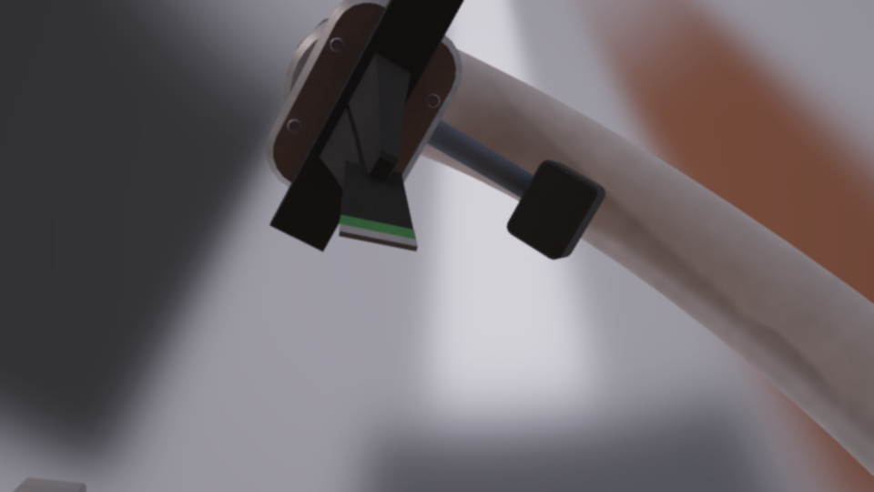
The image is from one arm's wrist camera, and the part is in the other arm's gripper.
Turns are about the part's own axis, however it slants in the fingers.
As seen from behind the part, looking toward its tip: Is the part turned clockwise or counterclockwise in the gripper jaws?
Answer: clockwise

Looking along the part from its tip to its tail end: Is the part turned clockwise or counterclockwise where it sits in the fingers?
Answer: counterclockwise

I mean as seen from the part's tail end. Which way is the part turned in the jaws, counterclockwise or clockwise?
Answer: clockwise

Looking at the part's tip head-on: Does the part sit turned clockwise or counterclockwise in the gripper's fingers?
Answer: counterclockwise
